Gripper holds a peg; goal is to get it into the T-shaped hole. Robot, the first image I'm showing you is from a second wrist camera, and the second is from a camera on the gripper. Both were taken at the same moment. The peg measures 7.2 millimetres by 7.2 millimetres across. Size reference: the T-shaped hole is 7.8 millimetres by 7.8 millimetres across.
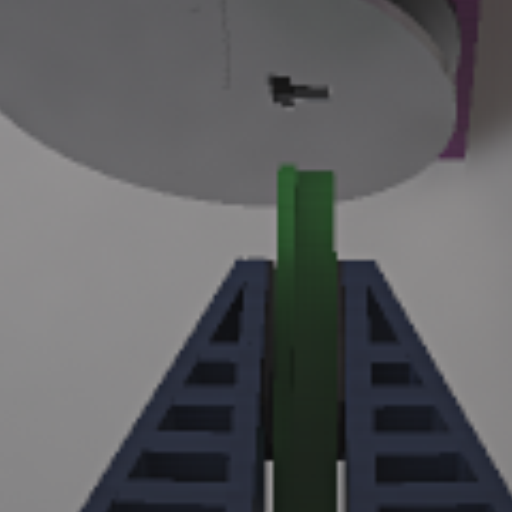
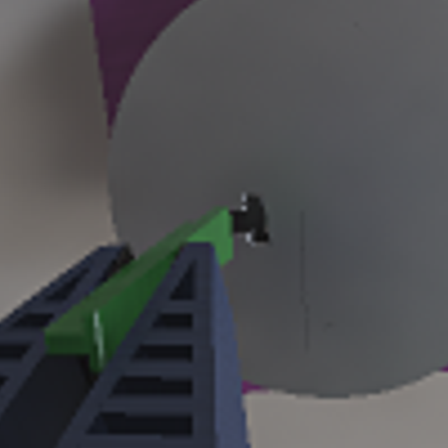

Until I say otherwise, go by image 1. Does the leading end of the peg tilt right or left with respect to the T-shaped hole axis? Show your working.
Leading end at (307, 174)
30 mm back along its center line: (305, 404)
If it were straight, that would be at (276, 402)
The difference has a component of 29.5 px right
At about 8.56 px/mm, that's 29.5 / 8.56 = 3.4 mm
Its rear end leans asin(3.4 / 30) = 7° that way, so its leading end points left
Final answer: left
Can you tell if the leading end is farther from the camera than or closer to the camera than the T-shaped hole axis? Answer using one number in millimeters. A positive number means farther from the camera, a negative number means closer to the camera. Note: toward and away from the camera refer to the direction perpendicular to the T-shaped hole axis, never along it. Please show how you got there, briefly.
Image 1: leading end at (307, 174), T-shaped hole at (299, 93)
Image 2: leading end at (208, 230), T-shaped hole at (240, 222)
Let g be the gap along the axis, d the offset away from image 1's camera, and s the offset to the right in image 1
s ≈ 2.5 mm
In image 1 it looks 10.1 mm out along the axis: 0.87 g + 0.5 d - 0.01 s = 10.1
In image 2 it looks 3.9 mm out along the axis: 0.32 g - 0.74 d + 0.59 s = 3.9
Solving: g = 10.8 mm, d = 1.4 mm
Final answer: 1.4
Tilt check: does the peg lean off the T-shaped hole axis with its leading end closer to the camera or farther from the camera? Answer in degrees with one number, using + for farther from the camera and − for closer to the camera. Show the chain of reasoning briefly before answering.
If it were straight, the peg would be seen about 64° from end-on
It's seen about 64° from end-on
Its rear end leans 64 - 64 = 0°
Final answer: 0
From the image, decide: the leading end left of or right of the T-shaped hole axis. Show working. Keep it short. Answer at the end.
Leading end at (307, 174), T-shaped hole at (299, 93)
Gap along the axis ≈ 10.9 mm
Pushed straight in, it lands at (317, 101)
Its miss has a component of 18.8 px right
Scale that way ≈ 7.56 px/mm
Offset = 18.8 / 7.56 = 2.5 mm
Final answer: right
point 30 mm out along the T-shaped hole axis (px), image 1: (267, 309)
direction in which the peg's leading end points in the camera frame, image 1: [0.00, -0.86, 0.50]
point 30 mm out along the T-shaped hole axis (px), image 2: (194, 281)
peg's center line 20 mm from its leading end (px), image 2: (156, 273)
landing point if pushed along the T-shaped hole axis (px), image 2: (224, 212)
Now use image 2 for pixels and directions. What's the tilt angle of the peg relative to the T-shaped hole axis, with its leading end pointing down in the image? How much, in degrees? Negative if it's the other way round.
0
